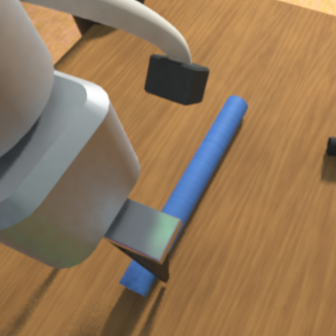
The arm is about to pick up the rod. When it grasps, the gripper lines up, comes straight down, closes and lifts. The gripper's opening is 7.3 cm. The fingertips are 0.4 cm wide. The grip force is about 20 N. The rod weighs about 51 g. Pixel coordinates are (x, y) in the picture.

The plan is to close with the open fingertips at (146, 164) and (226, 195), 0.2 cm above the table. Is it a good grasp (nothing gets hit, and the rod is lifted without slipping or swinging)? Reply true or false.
true
